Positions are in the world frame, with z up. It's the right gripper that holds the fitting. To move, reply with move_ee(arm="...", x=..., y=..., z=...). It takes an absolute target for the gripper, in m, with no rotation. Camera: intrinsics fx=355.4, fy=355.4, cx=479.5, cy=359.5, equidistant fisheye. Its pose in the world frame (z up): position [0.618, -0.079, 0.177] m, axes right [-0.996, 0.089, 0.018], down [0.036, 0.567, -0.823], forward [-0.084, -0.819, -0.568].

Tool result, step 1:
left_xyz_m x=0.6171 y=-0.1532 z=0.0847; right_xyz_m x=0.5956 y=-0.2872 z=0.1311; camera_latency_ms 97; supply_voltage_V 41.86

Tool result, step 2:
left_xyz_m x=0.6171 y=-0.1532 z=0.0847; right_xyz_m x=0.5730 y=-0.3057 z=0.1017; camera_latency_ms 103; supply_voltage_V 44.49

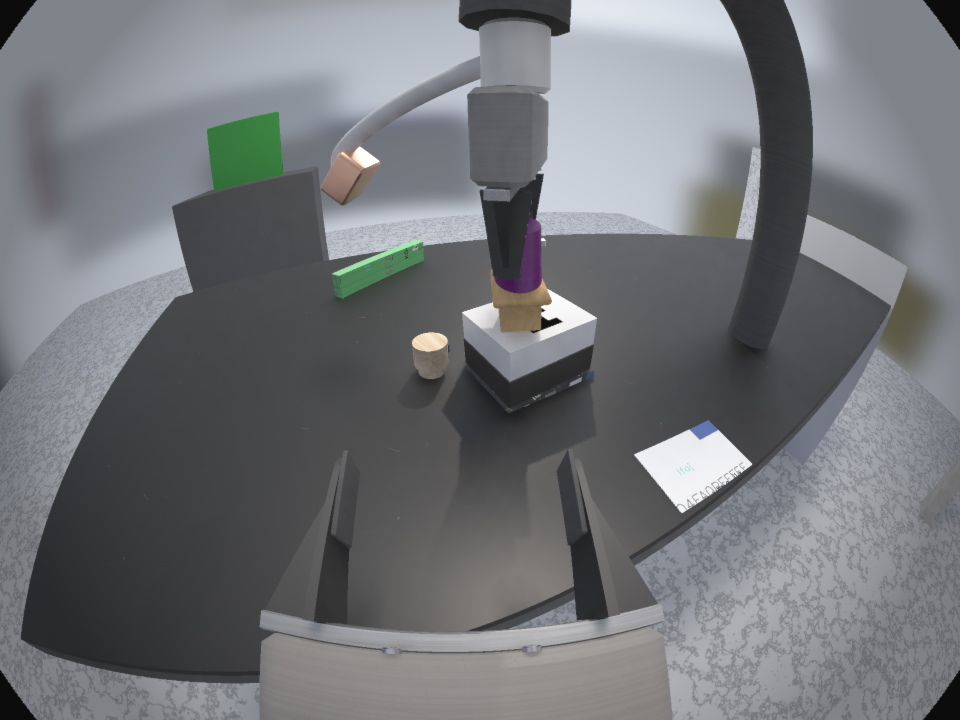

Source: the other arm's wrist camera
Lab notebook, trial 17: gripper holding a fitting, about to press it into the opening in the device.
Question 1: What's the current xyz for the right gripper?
x=0.5730 y=-0.3057 z=0.1017
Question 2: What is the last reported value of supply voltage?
44.49 V
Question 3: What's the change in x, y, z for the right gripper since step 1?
x=-0.0226 y=-0.0185 z=-0.0294
